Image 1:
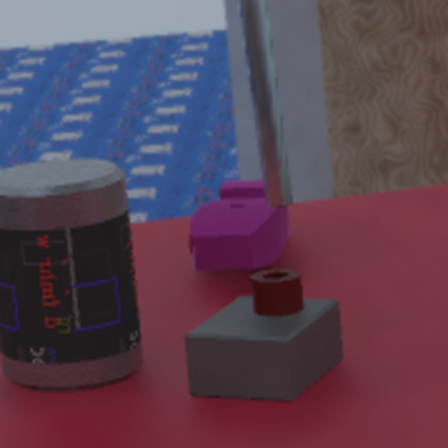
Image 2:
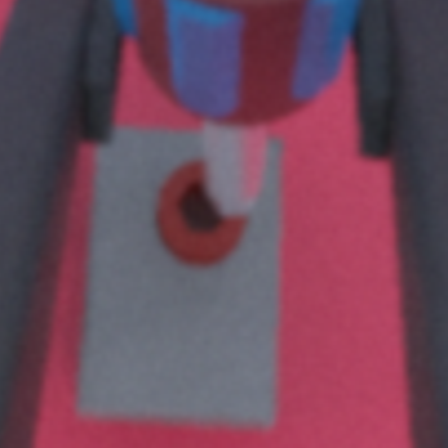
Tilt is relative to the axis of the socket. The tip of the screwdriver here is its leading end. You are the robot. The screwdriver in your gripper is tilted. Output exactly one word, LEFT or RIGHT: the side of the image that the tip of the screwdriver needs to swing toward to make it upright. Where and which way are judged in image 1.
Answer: LEFT
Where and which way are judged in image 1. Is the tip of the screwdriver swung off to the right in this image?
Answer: Yes.
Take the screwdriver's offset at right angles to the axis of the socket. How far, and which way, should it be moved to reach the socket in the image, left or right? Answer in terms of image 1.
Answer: 2.5 mm left
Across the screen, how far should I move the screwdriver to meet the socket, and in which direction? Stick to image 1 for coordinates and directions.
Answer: 2.5 mm to the left
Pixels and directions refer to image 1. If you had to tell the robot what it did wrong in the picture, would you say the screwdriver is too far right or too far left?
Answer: I'd say it's too far right.
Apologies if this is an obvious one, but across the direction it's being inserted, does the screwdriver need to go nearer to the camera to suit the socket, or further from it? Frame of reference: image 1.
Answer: further
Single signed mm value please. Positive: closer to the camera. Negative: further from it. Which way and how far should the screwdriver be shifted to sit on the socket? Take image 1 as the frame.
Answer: -2.2
